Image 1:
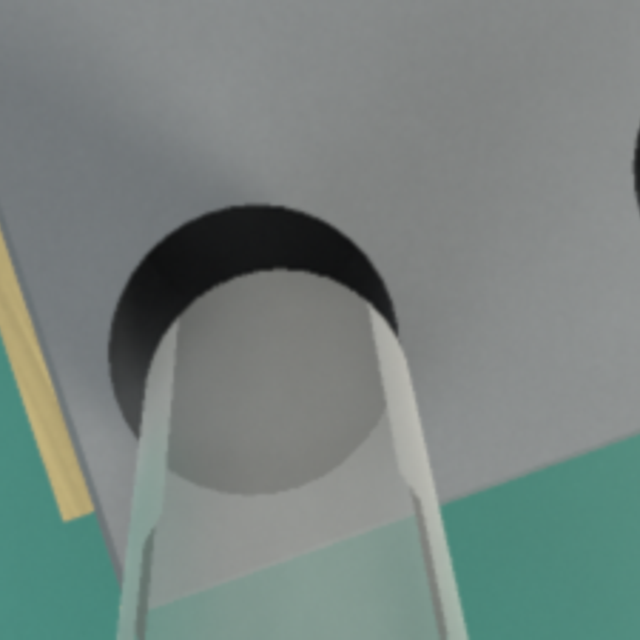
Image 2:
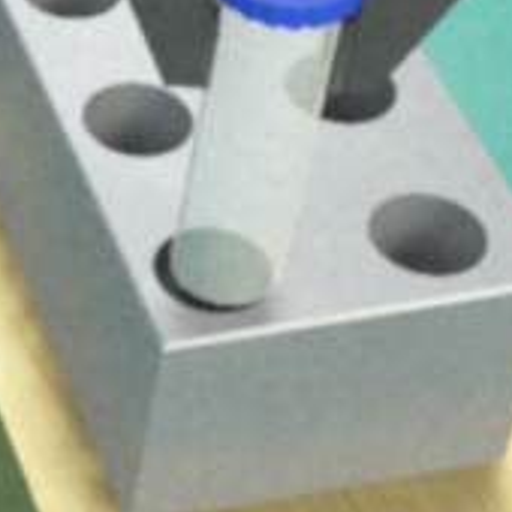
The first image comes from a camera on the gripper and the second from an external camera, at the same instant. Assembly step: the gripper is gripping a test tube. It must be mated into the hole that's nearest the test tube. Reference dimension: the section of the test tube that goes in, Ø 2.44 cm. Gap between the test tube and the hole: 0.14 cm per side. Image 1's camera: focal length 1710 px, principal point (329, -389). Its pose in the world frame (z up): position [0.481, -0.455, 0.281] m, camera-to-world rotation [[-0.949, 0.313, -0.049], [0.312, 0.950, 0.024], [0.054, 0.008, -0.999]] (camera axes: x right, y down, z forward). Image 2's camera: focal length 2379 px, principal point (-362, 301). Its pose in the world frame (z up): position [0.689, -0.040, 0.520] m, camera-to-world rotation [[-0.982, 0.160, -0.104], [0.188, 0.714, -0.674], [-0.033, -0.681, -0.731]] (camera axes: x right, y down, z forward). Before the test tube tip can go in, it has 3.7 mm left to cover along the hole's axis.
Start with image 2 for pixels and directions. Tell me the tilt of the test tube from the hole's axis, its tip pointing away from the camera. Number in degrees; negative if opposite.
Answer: 0.0
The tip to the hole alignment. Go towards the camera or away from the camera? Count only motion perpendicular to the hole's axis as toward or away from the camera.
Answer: Away
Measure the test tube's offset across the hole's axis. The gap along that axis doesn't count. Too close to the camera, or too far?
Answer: Too close.
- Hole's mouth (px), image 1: (254, 349)
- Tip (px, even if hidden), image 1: (278, 399)
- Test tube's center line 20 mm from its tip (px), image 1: (284, 516)
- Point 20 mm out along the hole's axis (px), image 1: (256, 456)
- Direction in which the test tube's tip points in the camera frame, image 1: [-0.05, -0.01, 1.00]
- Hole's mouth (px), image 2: (212, 269)
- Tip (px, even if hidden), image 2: (225, 268)
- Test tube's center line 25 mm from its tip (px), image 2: (241, 189)
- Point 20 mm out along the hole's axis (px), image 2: (225, 207)
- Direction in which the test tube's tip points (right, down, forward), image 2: [0.03, 0.68, 0.73]
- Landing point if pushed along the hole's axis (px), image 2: (222, 279)
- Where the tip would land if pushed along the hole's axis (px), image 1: (277, 380)
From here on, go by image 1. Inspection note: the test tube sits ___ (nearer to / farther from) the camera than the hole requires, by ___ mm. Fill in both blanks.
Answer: Farther from, 3 mm
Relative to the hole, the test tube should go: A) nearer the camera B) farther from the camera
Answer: A
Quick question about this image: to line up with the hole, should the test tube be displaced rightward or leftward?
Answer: It should be displaced leftward.
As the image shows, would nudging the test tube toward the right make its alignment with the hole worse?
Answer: Yes
